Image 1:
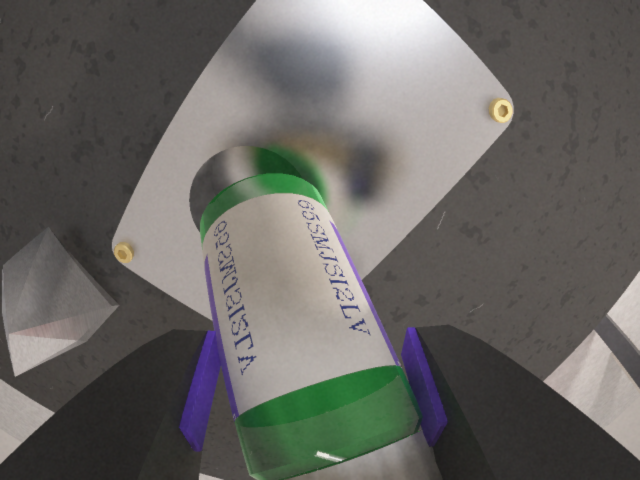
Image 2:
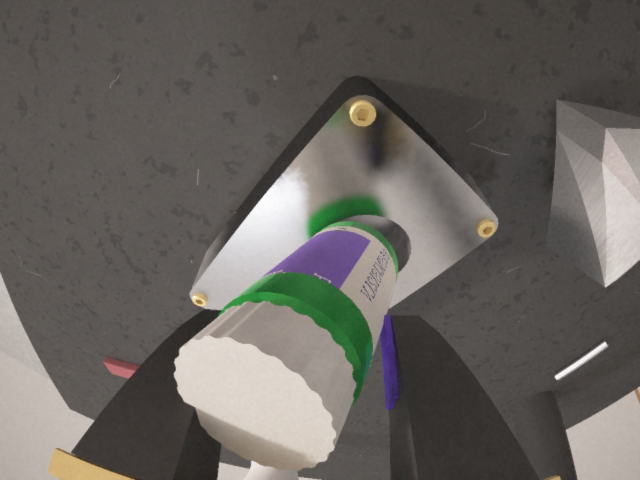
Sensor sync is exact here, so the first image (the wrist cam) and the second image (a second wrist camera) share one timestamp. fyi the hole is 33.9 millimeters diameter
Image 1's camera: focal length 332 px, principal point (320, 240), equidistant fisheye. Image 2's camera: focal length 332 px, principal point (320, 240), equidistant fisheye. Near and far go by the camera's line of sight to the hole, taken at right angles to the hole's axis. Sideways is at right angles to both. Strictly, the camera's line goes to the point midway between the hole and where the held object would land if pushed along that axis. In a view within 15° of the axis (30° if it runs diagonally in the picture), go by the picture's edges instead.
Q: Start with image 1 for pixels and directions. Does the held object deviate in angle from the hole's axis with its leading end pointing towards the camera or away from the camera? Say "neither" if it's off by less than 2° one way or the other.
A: towards
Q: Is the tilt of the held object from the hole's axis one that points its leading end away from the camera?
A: no
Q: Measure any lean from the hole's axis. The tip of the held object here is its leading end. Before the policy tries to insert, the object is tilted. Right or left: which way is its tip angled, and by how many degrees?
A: Left, 24 degrees
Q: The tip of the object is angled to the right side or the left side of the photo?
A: It is angled to the left side.
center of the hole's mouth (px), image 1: (248, 207)
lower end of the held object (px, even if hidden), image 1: (261, 218)
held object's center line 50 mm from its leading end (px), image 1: (326, 418)
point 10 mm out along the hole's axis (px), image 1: (241, 222)
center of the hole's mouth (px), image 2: (364, 253)
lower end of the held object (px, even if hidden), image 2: (352, 265)
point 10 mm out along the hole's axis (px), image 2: (366, 273)
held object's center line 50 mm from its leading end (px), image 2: (294, 347)
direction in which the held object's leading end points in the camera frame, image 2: [0.32, -0.28, 0.91]
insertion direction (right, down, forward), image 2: [0.04, -0.65, 0.76]
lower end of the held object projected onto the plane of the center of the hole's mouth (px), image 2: (351, 252)
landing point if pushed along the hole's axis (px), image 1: (264, 208)
